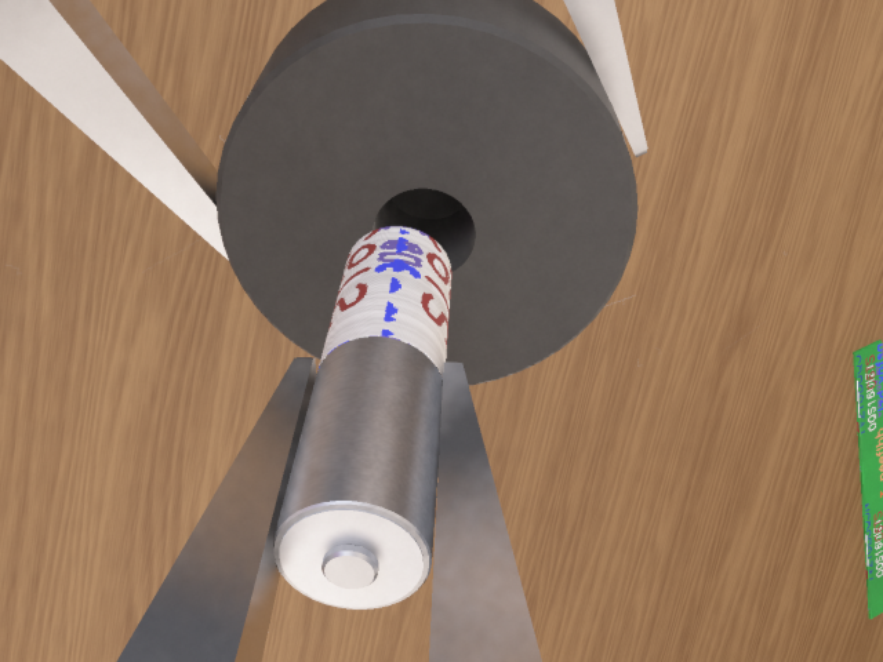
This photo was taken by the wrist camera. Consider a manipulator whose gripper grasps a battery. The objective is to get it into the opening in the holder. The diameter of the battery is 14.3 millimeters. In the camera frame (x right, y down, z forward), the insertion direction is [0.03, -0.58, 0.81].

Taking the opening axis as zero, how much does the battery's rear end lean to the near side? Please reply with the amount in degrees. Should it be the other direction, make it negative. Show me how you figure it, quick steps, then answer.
Leading end at (399,271)
50 mm back along its center line: (351,561)
If it were straight, that would be at (359,567)
The difference has a component of 5.8 px to the near side
At about 7.31 px/mm, that's 5.8 / 7.31 = 0.8 mm
Its rear end leans asin(0.8 / 50) = 1° that way, so its leading end points to the far side
=> 1
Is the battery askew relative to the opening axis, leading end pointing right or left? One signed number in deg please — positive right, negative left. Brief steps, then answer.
Leading end at (399,271)
50 mm back along its center line: (351,561)
If it were straight, that would be at (359,567)
The difference has a component of 8.7 px left
At about 11.24 px/mm, that's 8.7 / 11.24 = 0.8 mm
Its rear end leans asin(0.8 / 50) = 1° that way, so its leading end points right
=> 1
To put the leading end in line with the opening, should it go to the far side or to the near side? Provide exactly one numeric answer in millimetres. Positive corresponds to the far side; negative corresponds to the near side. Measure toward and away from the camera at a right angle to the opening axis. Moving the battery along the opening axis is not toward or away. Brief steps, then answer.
Leading end at (399,271), opening at (424,235)
Gap along the axis ≈ 10.1 mm
Pushed straight in, it lands at (403,234)
Its miss has a component of 2.2 px to the far side
Scale that way ≈ 6.04 px/mm
Offset = 2.2 / 6.04 = 0.4 mm
=> -0.4
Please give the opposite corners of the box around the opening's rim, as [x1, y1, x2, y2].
[372, 188, 475, 278]
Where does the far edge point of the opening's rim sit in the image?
(418,278)
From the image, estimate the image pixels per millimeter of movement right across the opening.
6.9
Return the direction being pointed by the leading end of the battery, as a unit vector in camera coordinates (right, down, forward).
[0.05, -0.57, 0.82]
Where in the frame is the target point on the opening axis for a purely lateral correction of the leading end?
(420,272)
